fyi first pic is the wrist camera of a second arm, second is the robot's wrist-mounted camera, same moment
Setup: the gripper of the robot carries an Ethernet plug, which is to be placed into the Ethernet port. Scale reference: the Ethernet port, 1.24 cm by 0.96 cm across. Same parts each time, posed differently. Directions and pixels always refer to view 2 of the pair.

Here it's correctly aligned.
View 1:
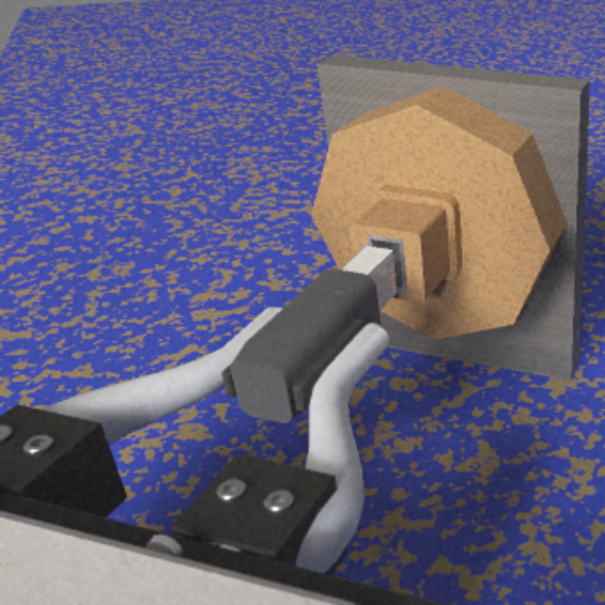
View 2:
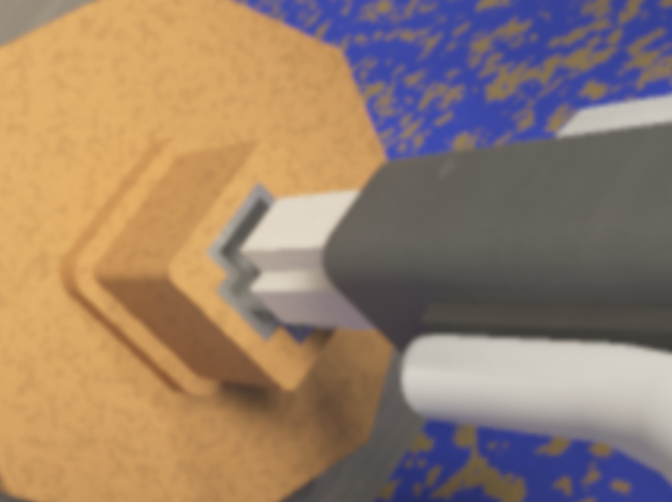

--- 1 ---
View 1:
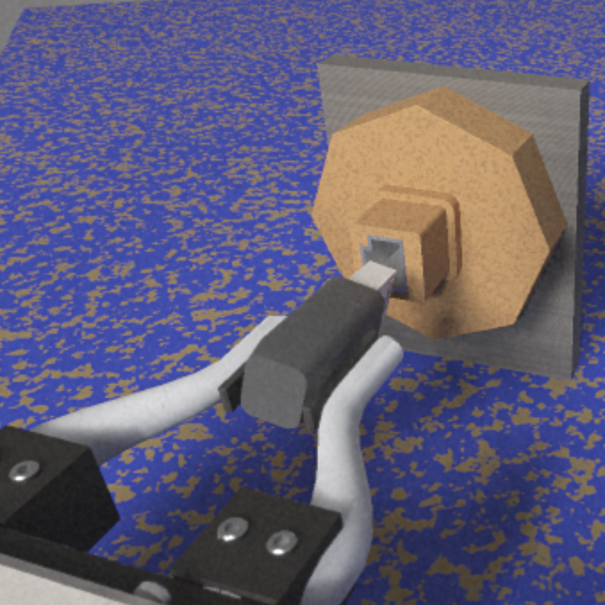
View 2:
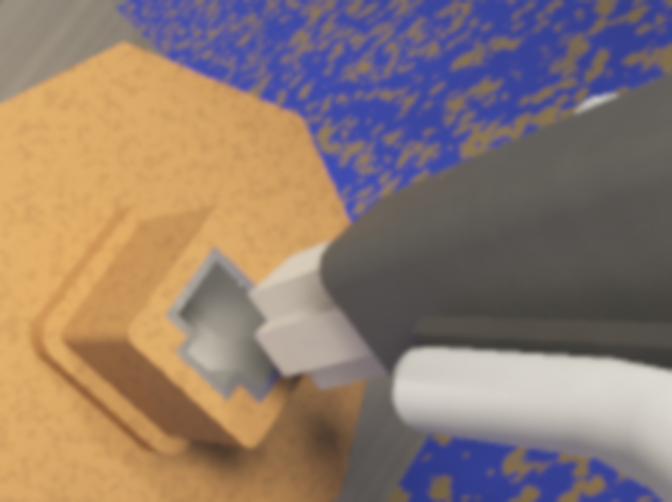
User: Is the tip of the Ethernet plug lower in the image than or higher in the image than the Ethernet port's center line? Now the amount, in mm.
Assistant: 0 mm
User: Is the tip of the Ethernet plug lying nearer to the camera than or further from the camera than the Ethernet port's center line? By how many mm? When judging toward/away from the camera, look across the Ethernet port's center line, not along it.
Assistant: Further, 2 mm
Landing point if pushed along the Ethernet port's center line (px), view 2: (256, 324)

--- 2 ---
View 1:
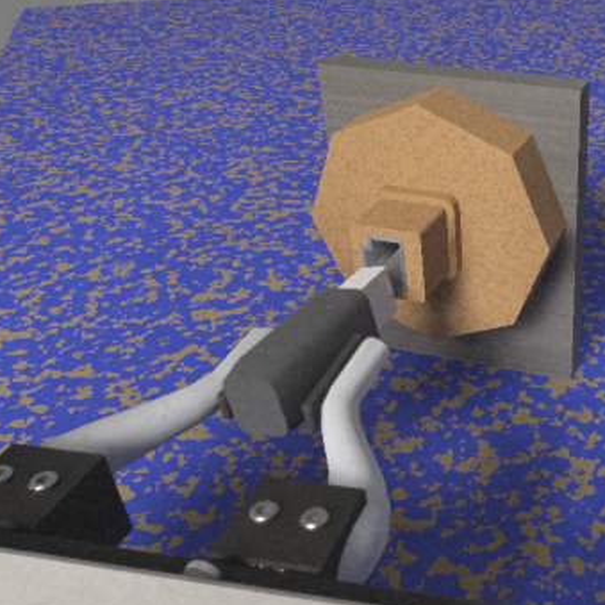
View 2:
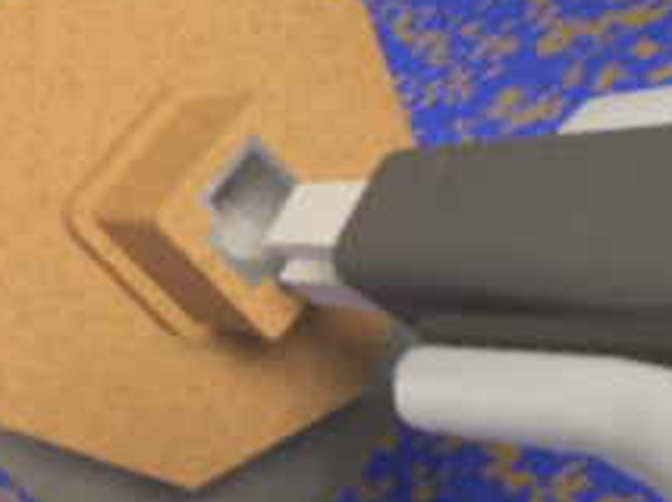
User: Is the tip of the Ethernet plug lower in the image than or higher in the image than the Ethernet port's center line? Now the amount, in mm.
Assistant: Lower, 3 mm
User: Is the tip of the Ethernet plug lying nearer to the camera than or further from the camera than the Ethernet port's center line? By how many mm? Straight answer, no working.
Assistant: Further, 3 mm
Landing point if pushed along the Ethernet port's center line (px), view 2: (296, 242)

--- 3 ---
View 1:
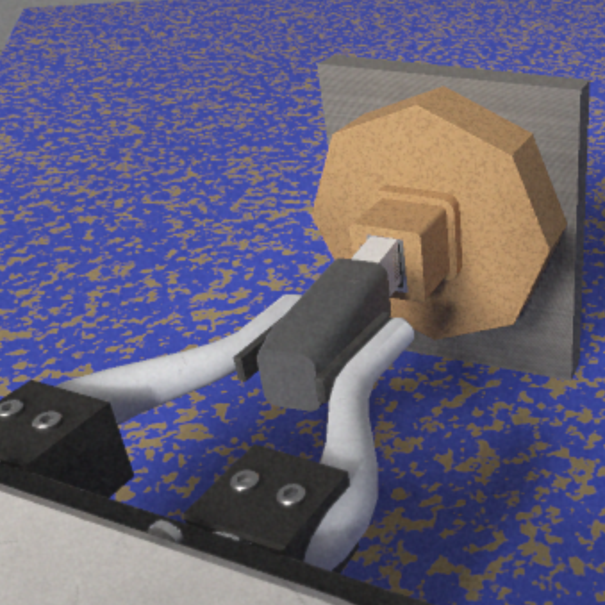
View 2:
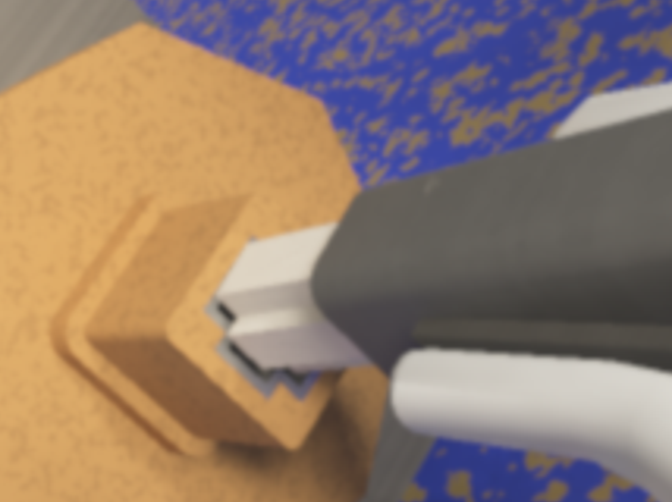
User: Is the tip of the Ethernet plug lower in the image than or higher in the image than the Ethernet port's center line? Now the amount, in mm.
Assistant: Higher, 1 mm
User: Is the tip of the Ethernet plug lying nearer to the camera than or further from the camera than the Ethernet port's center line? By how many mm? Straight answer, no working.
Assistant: Nearer, 1 mm
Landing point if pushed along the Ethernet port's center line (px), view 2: (266, 308)

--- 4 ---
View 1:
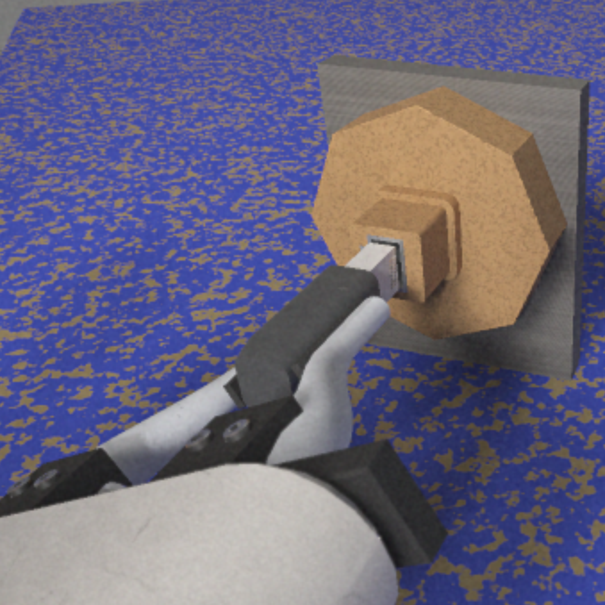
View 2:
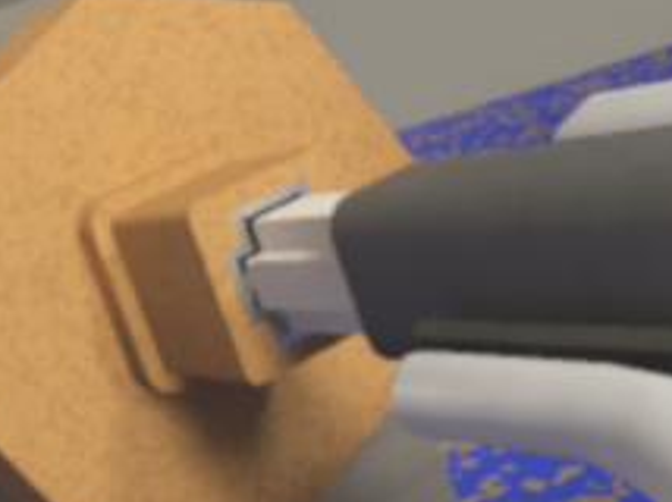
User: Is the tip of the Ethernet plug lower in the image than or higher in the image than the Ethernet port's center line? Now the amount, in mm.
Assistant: 0 mm
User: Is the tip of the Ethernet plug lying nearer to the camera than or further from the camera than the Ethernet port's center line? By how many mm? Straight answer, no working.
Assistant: 0 mm
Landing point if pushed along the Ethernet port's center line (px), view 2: (290, 263)

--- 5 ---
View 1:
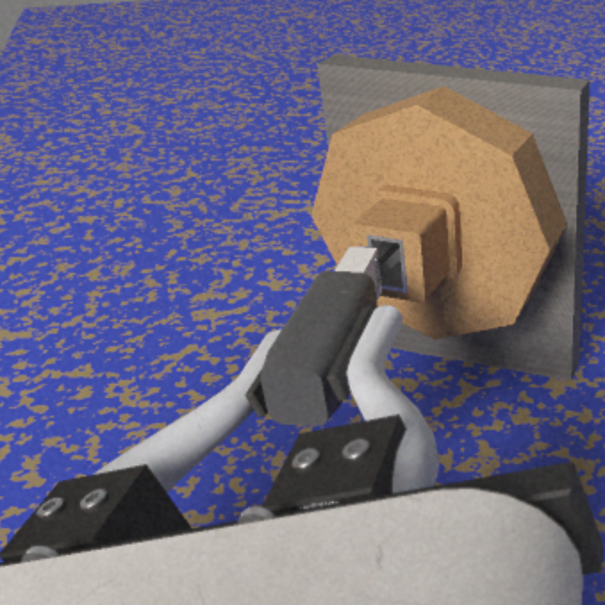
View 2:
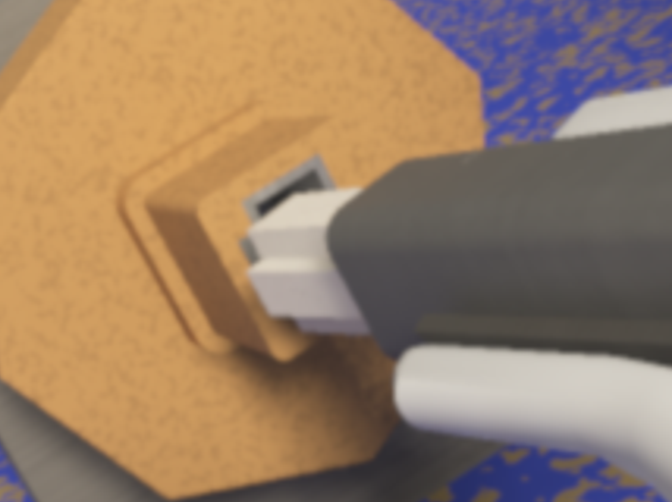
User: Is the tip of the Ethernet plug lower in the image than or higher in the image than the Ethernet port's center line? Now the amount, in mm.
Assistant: Lower, 3 mm
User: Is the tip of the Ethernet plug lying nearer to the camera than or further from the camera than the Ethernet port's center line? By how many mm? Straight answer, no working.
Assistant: Nearer, 3 mm
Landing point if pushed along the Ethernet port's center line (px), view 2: (280, 259)
